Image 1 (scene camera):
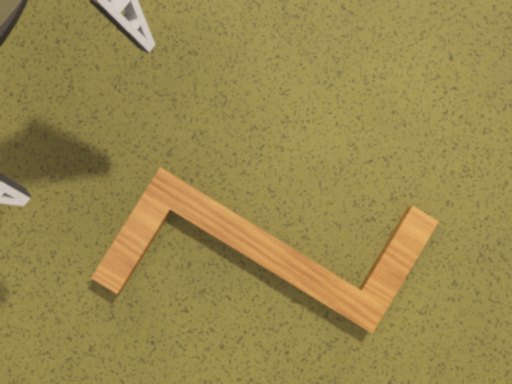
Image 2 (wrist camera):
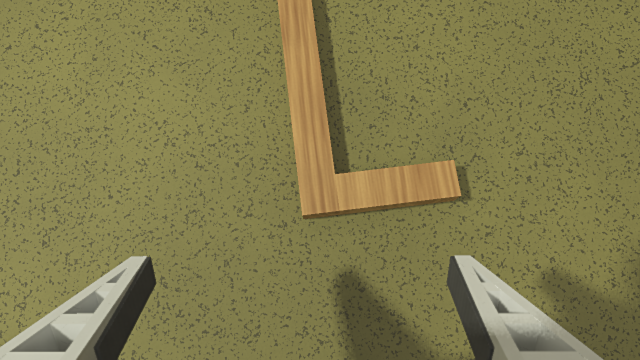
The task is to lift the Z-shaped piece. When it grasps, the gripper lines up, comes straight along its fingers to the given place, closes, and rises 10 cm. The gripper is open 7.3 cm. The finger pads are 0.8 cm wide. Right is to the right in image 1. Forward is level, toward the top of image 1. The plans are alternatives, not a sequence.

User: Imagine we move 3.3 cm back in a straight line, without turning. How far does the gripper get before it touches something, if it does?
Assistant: All the way

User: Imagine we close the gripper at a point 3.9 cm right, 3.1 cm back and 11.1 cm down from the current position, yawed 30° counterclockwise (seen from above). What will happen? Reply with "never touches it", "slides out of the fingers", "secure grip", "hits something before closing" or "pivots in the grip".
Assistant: hits something before closing

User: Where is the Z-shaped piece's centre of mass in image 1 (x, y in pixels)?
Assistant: (265, 249)

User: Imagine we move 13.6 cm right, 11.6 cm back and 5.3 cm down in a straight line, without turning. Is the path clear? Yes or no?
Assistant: Yes

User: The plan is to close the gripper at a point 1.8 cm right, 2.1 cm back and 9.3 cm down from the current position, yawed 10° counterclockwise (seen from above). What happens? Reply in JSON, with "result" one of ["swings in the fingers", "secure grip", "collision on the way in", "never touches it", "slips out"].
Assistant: {"result": "collision on the way in"}
